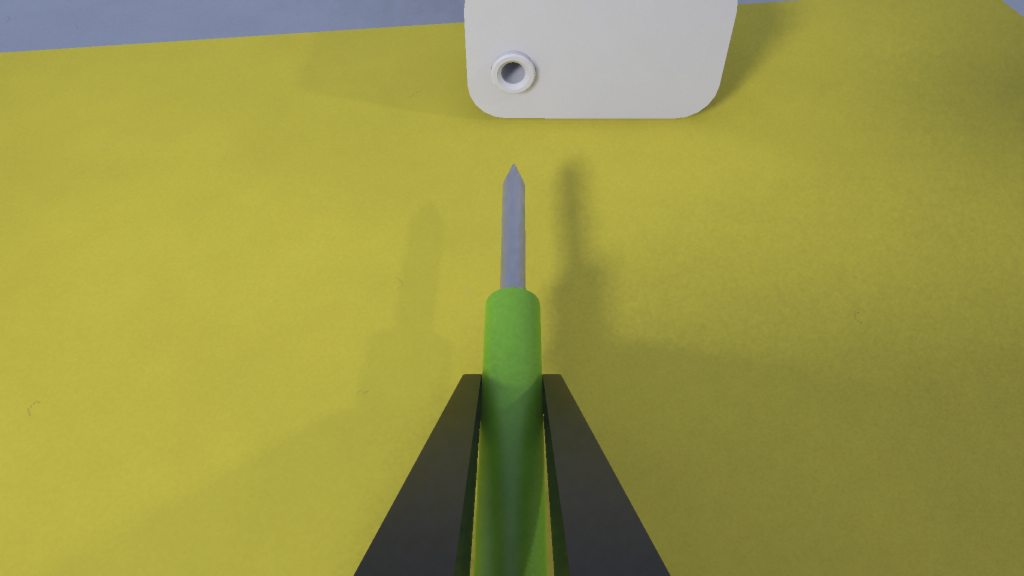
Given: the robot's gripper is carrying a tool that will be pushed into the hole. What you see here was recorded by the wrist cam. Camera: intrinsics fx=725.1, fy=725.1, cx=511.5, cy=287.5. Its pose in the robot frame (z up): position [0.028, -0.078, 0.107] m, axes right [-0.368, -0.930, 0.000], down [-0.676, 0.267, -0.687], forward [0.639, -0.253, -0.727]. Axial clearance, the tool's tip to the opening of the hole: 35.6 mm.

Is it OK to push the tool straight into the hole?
Yes. It's lined up and straight, so push it straight in.

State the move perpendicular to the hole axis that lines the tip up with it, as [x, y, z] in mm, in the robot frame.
[0.1, 0.2, 0.2]

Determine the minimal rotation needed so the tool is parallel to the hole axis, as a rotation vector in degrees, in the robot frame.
[0, 0, 0]
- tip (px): (513, 165)
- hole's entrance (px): (513, 75)
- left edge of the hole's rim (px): (501, 75)
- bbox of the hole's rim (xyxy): [501, 64, 525, 86]
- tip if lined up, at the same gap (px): (512, 164)
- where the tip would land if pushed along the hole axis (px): (513, 75)
